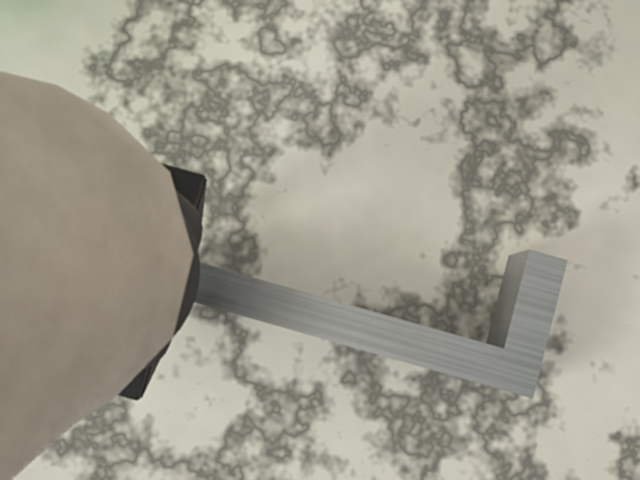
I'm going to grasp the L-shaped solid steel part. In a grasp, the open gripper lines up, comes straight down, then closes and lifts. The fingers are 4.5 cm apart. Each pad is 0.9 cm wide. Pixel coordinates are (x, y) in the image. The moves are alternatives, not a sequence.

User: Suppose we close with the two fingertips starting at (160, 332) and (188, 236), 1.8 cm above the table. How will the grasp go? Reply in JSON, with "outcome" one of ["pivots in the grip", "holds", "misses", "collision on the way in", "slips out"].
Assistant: {"outcome": "pivots in the grip"}

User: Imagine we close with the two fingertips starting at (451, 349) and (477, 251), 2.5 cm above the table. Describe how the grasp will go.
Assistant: A finger hits the L-shaped solid steel part on the way in.

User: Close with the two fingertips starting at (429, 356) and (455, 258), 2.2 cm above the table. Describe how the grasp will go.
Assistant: A finger hits the L-shaped solid steel part on the way in.
